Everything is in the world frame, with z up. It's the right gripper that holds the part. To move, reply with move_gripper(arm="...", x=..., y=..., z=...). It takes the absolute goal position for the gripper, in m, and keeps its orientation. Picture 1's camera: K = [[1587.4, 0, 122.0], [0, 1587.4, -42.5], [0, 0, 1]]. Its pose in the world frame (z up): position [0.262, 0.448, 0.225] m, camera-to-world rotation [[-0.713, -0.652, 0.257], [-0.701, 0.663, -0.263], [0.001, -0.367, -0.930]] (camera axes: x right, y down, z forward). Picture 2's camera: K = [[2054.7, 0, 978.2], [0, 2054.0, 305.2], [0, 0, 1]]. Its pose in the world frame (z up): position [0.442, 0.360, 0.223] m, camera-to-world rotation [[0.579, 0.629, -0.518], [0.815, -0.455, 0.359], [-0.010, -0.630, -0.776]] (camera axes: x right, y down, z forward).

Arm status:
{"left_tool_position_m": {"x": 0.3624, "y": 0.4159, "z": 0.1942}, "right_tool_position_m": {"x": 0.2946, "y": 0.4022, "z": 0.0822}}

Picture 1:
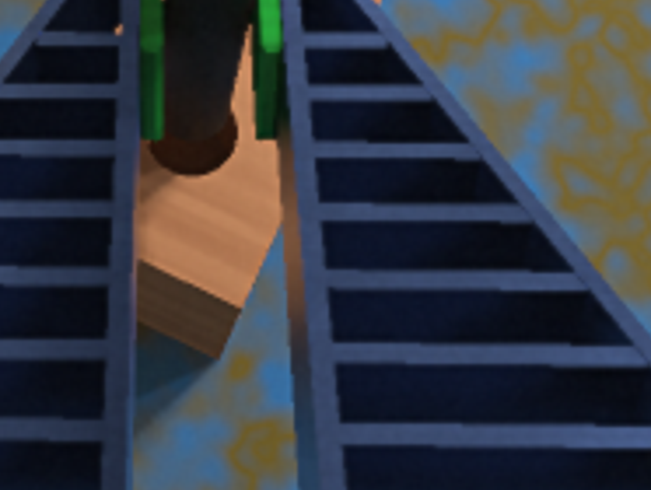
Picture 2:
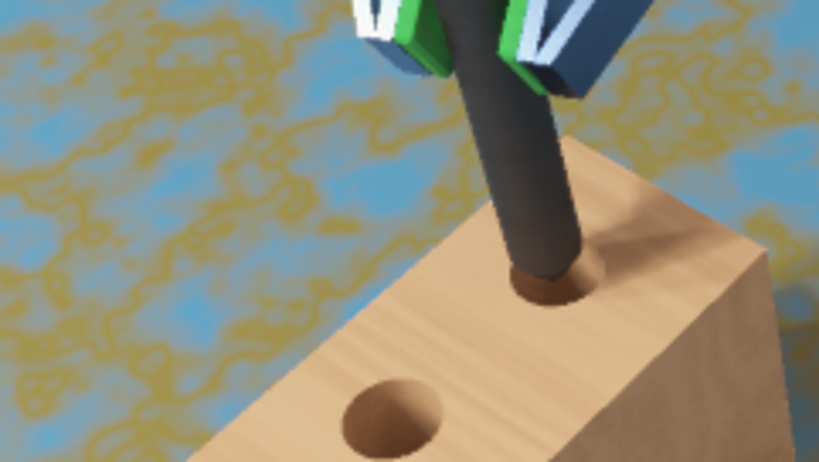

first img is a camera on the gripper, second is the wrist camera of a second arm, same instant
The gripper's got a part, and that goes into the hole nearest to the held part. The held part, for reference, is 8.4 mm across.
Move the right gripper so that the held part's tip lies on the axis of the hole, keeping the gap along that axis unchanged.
move_gripper(arm="right", x=0.2935, y=0.4032, z=0.0822)
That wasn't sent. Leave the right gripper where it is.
move_gripper(arm="right", x=0.2946, y=0.4022, z=0.0822)
